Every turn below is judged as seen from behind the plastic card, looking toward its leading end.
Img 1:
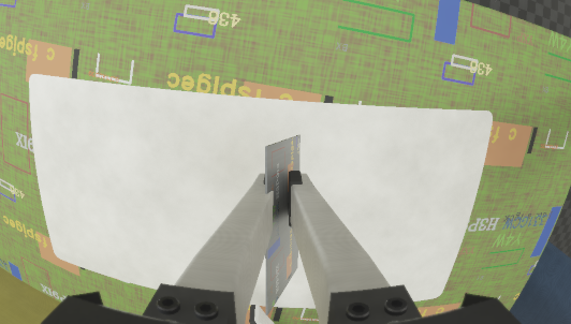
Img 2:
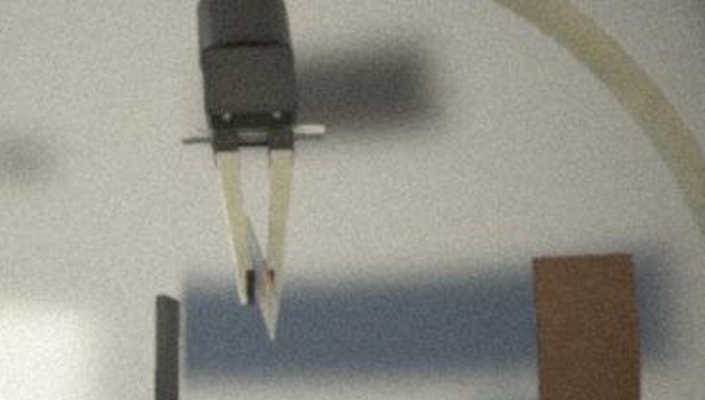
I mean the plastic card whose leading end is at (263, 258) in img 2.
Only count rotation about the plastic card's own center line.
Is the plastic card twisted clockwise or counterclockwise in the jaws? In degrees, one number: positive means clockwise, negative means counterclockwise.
18
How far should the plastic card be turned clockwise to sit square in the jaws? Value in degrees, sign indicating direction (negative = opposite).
-18
